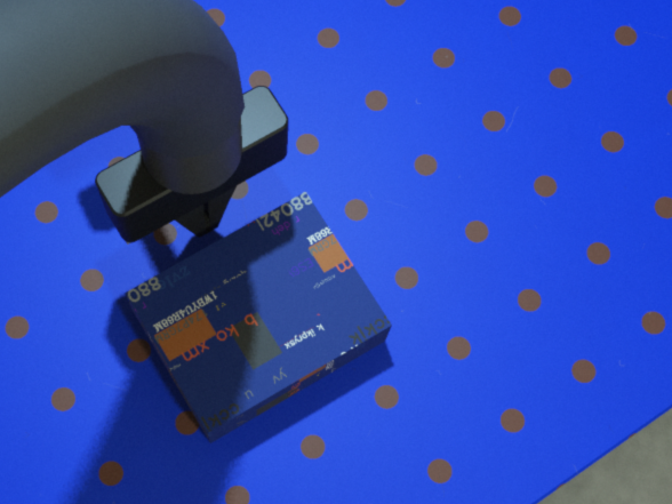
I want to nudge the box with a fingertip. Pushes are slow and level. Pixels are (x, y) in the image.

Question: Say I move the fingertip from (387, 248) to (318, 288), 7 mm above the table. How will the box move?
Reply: It slides along with almost no turn.
